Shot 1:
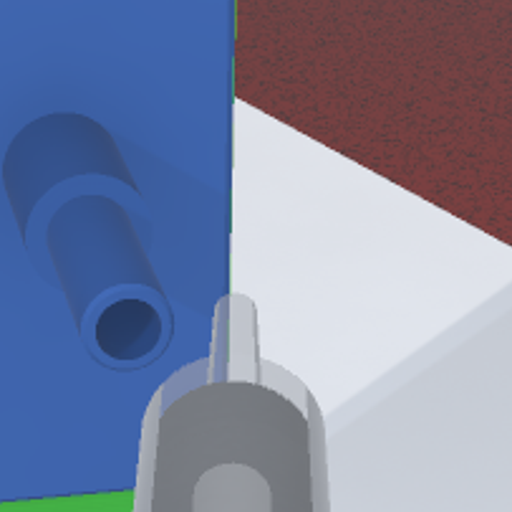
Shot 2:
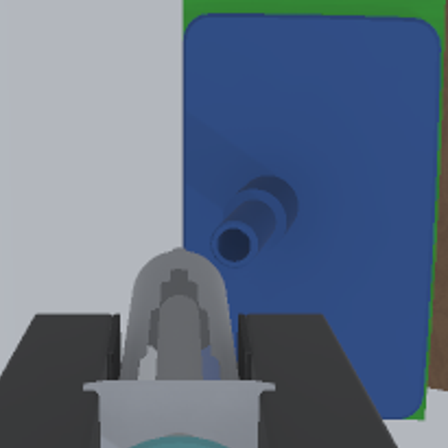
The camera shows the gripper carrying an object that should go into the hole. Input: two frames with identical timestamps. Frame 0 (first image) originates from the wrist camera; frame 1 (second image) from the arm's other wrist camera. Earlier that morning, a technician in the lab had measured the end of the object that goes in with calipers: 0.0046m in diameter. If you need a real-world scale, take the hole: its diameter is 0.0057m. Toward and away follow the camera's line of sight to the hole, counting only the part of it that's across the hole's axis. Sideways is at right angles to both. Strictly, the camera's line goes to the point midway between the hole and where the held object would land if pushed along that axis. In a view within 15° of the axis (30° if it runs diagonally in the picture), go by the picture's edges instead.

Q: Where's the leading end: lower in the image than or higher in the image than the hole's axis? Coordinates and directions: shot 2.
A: Lower

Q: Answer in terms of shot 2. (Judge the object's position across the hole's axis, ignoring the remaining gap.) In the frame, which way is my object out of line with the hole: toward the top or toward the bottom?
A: bottom

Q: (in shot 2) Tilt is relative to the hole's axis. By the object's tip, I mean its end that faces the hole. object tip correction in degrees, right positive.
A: 13

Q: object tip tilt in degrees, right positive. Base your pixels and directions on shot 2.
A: -13

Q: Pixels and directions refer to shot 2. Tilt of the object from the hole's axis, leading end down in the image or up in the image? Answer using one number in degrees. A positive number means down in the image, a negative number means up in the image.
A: -1
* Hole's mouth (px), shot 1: [128, 329]
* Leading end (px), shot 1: [235, 313]
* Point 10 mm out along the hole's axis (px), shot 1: [150, 381]
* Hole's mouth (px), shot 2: [233, 245]
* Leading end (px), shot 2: [179, 257]
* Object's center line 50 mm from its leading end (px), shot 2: [179, 356]
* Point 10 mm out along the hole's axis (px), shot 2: [222, 258]
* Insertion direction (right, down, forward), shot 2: [0.23, -0.23, 0.95]
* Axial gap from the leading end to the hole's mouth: 3 mm
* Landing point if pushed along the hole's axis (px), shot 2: [182, 254]
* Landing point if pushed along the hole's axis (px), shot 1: [228, 299]

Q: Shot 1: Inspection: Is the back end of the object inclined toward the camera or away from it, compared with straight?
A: The back end is inclined 6° toward the camera.
